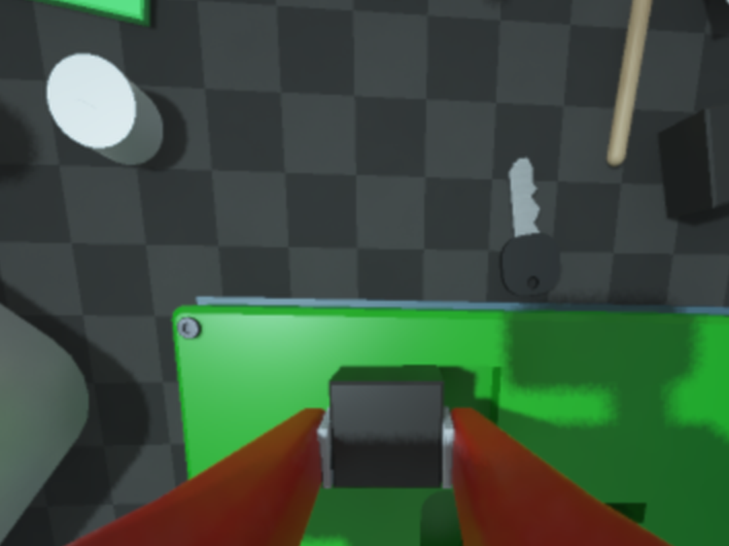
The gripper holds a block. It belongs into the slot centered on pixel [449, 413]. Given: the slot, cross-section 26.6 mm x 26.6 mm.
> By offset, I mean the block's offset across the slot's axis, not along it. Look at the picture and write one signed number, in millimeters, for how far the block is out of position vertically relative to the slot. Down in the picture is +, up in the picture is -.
-1 mm

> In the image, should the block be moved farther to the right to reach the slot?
Yes

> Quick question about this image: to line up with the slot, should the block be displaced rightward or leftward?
It should be displaced rightward.
